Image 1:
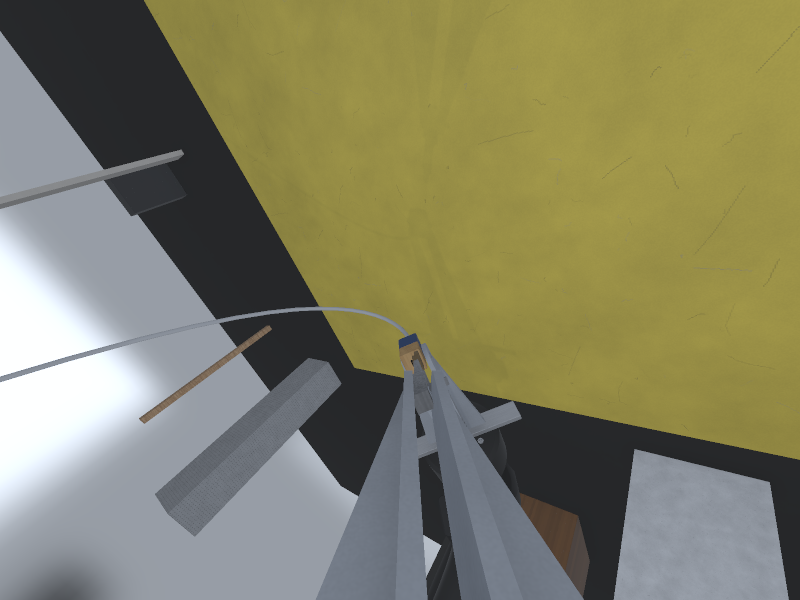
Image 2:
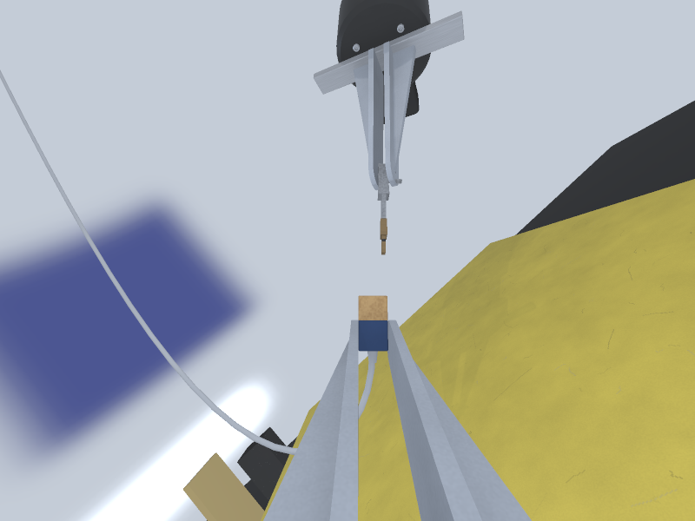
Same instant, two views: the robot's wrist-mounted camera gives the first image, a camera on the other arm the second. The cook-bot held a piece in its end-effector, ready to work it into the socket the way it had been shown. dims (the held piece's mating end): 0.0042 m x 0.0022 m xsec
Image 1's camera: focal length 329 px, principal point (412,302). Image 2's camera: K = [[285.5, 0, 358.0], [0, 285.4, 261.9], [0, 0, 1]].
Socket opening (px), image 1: (413,362)
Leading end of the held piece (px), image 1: (417,354)
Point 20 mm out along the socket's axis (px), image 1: (416,380)
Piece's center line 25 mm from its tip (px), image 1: (419,370)
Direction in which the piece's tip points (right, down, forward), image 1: [-0.02, -0.14, 0.99]
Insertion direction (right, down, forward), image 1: [-0.07, -0.33, 0.94]
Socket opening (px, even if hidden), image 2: (372,296)
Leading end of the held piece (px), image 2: (383,253)
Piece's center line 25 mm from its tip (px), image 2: (383,214)
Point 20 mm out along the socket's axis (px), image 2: (371,255)
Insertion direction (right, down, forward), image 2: [0.00, 0.99, -0.16]
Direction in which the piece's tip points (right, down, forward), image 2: [-0.03, 0.93, -0.36]
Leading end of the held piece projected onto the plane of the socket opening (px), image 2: (384,297)
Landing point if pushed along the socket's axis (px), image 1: (413,335)
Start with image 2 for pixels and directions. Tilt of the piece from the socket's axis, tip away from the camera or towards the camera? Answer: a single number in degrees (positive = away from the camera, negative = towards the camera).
-12
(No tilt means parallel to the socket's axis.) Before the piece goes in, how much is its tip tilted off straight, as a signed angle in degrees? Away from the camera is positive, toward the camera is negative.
-12°
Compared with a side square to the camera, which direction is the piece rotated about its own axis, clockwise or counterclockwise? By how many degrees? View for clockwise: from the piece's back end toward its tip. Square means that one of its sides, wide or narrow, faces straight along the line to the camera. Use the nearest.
Can't tell exactly from this view: probably between 10 deg clockwise and 51 deg counterclockwise. A closer look or another angle would help.
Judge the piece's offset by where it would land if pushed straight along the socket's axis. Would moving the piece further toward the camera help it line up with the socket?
Yes
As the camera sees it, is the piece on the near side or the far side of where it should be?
the far side
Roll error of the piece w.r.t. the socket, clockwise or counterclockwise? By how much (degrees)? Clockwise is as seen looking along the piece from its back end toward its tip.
Can't tell exactly from this view: probably between 19 deg clockwise and 21 deg counterclockwise. A closer look or another angle would help.
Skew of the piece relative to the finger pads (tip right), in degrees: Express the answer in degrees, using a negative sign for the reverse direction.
0
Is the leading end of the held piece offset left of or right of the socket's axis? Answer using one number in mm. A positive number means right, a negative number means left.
6.1
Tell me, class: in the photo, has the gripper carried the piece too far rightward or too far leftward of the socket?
It has carried it too far rightward.
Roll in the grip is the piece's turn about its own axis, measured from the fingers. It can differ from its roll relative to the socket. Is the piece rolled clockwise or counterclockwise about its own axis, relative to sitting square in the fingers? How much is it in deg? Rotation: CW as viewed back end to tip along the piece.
Hard to tell from this view: probably between 1 deg clockwise and 40 deg counterclockwise. A closer look or another angle would help.
